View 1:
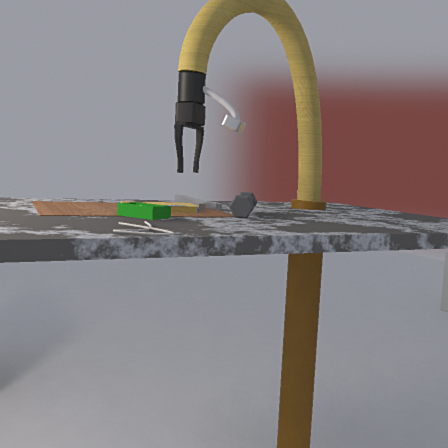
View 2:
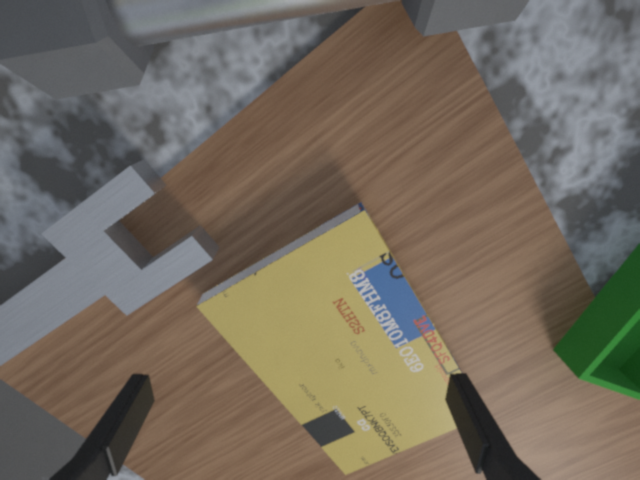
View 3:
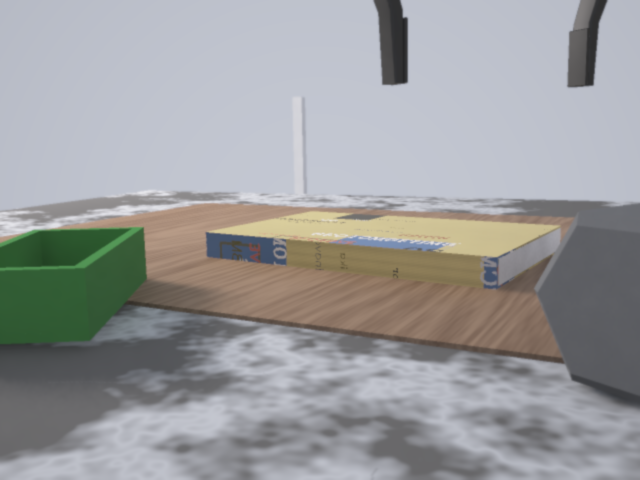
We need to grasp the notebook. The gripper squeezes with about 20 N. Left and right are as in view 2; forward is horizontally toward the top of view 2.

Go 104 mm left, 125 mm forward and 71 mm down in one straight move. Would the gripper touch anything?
Yes.
